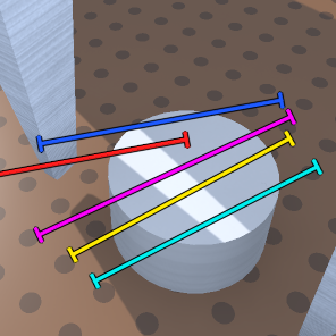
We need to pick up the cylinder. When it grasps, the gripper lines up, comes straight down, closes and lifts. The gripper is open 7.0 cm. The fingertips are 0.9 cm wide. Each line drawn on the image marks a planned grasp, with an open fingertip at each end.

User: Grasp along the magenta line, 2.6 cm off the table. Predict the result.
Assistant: The fingers miss it, and close on air.
